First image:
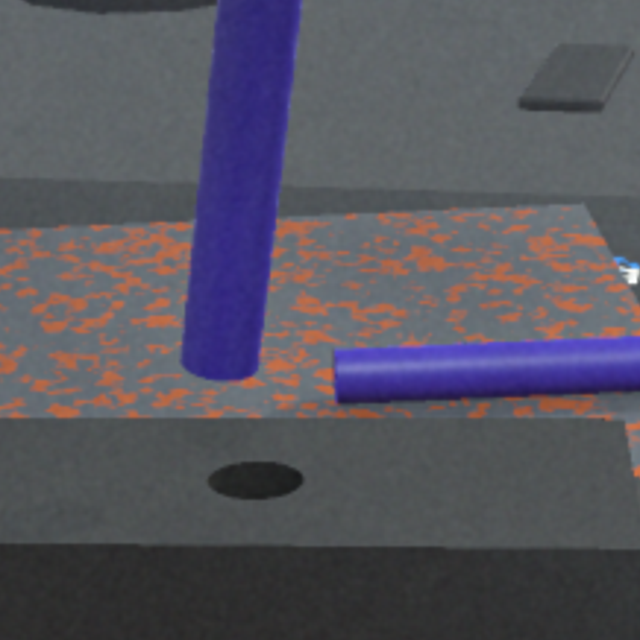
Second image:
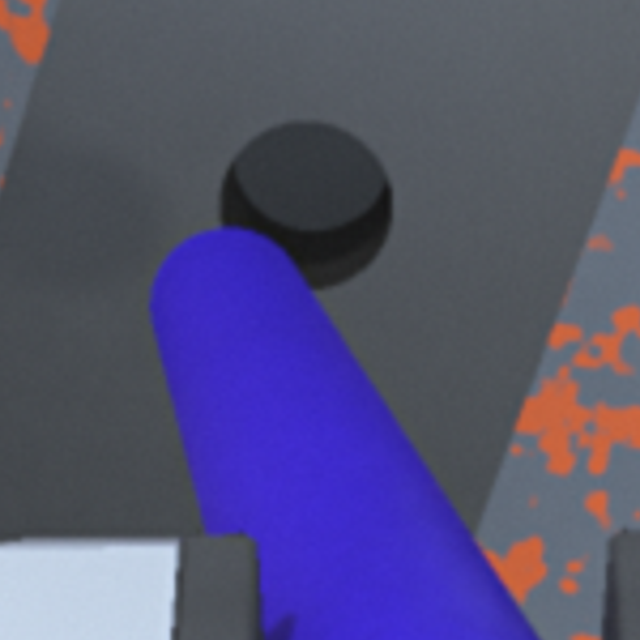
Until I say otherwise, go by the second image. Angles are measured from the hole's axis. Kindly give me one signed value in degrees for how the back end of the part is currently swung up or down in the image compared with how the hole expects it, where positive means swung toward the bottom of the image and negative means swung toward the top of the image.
-6°
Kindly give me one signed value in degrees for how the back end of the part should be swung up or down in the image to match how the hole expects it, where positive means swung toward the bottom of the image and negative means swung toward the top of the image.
+6°
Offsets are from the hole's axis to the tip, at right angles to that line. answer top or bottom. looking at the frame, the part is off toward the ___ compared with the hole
bottom
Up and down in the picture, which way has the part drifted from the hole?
Down
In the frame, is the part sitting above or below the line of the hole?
Below
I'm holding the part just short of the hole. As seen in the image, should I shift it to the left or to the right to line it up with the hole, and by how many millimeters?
To the right, 3.6 mm
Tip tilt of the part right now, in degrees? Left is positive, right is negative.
+8°
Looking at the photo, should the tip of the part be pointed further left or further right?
It should be pointed further right.
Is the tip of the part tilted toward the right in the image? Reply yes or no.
no
